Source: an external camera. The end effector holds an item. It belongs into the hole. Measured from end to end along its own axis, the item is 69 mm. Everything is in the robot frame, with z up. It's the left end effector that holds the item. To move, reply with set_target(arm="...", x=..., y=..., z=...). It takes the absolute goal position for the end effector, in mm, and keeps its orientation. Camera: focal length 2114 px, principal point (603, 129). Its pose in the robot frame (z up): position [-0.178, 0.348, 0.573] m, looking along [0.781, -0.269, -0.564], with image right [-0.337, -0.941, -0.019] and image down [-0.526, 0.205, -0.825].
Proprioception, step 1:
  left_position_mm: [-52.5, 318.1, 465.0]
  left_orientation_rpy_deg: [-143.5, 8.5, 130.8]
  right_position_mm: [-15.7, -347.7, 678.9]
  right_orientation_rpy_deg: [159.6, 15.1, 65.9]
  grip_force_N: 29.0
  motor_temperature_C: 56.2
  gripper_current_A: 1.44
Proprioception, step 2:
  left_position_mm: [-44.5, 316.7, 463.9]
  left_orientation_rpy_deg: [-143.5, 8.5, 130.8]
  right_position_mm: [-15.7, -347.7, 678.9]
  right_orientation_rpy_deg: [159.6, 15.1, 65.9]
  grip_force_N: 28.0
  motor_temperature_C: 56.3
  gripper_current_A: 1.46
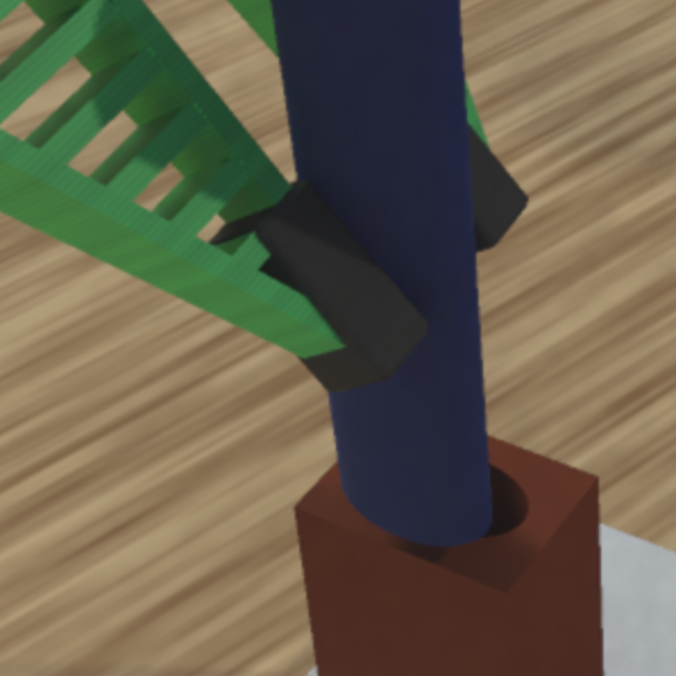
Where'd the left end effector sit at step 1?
[-52.5, 318.1, 465.0]
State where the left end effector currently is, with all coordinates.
[-44.5, 316.7, 463.9]
